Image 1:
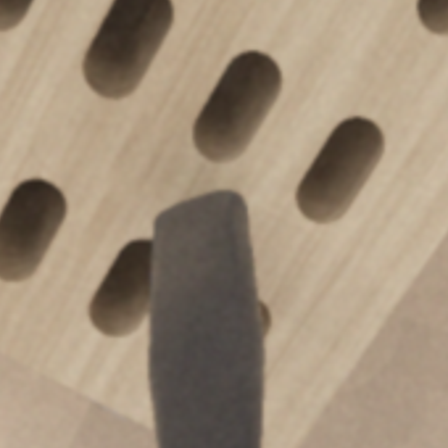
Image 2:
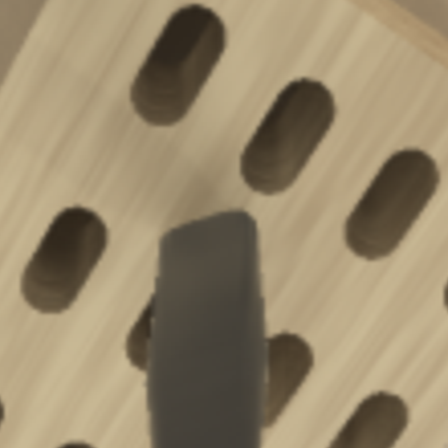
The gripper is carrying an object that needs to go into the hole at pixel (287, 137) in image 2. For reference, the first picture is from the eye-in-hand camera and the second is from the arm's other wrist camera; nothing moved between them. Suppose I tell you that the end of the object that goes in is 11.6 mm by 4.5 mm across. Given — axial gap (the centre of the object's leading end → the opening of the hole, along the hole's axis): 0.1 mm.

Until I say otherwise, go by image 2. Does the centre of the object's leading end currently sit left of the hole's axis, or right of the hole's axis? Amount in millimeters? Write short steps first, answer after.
Leading end at [208, 228], hole at [287, 137]
Gap along the axis ≈ 0.1 mm
Pushed straight in, it lands at [208, 227]
Its miss has a component of 78.6 px left
Scale that way ≈ 8.69 px/mm
Offset = 78.6 / 8.69 = 9.0 mm
=> 9.0 mm left
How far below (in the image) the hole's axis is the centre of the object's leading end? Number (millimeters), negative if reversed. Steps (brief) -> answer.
Leading end at [208, 228], hole at [287, 137]
Gap along the axis ≈ 0.1 mm
Pushed straight in, it lands at [208, 227]
Its miss has a component of 89.7 px down in the image
Scale that way ≈ 8.72 px/mm
Offset = 89.7 / 8.72 = 10.3 mm
=> 10.3
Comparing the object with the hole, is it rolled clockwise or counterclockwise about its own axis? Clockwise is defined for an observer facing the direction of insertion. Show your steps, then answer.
Across its leading end, its midline runs from [180, 236] to [236, 219]
Matched to the hole, that would run from [192, 252] to [223, 203]
So it's rolled about 41° clockwise
=> Clockwise
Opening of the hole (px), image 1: [129, 288]
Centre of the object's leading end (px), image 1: [199, 206]
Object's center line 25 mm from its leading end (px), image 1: [202, 283]
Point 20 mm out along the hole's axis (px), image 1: [125, 355]
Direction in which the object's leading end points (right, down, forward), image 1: [-0.08, -0.54, 0.84]
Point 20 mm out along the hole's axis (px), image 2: [295, 185]
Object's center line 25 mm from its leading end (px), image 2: [207, 299]
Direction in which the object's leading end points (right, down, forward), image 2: [-0.01, -0.51, 0.86]
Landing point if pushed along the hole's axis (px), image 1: [199, 206]
